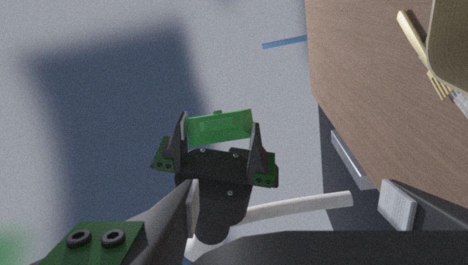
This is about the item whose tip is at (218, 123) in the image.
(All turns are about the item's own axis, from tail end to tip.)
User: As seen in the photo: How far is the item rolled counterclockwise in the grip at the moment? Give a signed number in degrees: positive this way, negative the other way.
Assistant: 18

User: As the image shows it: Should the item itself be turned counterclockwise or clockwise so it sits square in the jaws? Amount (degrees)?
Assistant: clockwise, 18°

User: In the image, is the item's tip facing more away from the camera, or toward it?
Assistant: toward

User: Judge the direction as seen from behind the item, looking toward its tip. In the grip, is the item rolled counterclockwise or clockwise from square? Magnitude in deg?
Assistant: clockwise, 18°
